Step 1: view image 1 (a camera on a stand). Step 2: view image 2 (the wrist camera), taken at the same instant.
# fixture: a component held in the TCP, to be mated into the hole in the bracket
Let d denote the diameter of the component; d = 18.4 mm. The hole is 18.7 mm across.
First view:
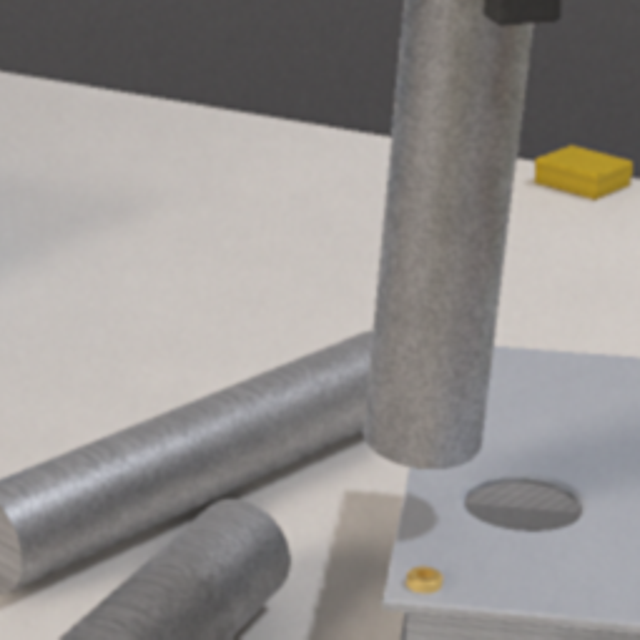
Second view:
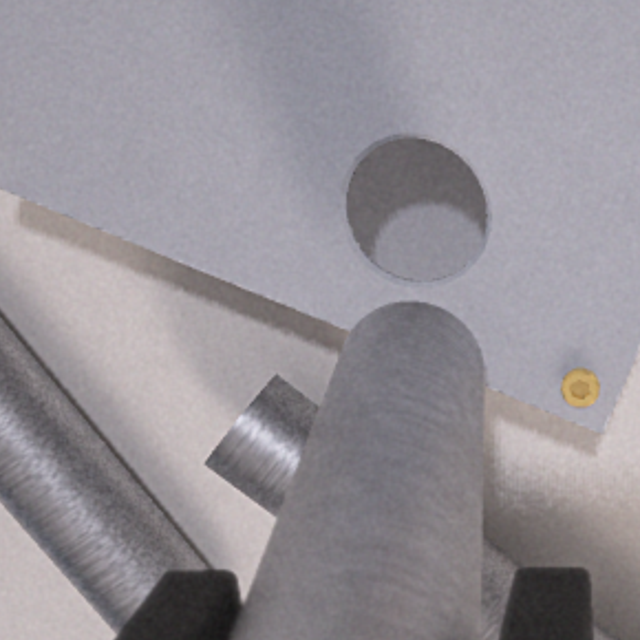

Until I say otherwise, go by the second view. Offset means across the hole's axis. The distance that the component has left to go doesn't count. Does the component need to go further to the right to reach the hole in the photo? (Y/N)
N
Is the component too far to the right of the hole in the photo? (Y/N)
Y
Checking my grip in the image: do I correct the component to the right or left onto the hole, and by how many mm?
Left, 0.8 mm
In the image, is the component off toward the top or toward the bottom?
Bottom
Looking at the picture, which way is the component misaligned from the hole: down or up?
Down
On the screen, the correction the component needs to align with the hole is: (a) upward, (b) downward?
(a) upward
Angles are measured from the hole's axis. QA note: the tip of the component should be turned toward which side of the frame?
Right
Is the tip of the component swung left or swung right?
It's swung left.
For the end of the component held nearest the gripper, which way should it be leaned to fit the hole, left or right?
left
